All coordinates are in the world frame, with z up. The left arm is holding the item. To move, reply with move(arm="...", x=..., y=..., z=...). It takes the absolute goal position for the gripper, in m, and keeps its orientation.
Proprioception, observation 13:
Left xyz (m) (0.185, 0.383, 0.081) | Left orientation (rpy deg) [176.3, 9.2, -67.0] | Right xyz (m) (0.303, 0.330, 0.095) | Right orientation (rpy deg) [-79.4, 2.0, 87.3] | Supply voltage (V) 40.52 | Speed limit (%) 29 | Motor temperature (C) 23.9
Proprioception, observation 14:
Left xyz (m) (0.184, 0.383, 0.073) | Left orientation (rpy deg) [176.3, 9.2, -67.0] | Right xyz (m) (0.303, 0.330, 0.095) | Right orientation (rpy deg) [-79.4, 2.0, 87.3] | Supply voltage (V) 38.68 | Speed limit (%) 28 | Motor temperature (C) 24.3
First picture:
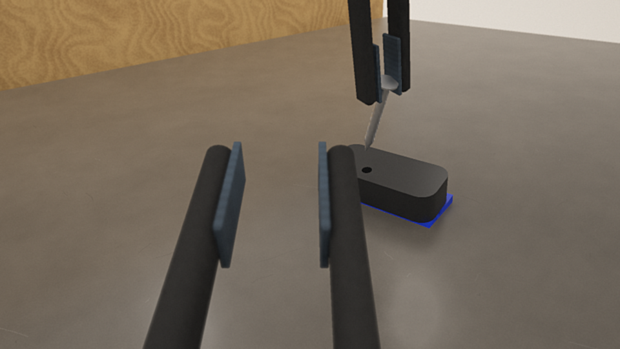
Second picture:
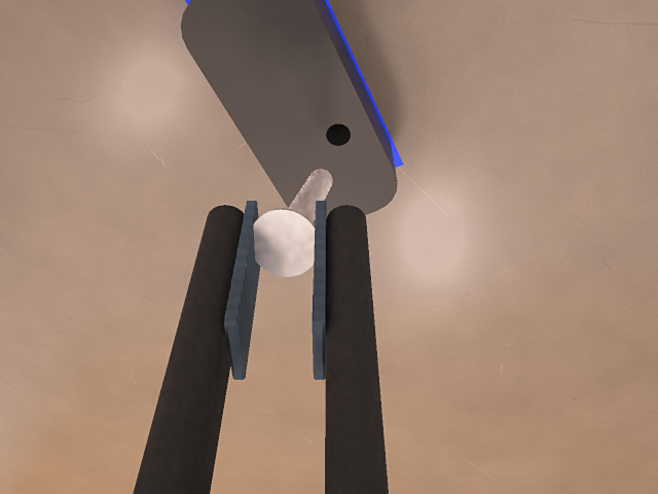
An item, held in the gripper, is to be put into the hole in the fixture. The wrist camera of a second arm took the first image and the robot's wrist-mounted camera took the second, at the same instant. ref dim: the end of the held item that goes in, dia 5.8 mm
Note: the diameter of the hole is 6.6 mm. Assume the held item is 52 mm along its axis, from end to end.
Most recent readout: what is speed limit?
28%

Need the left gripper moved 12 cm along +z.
move(arm="left", x=0.184, y=0.383, z=0.193)
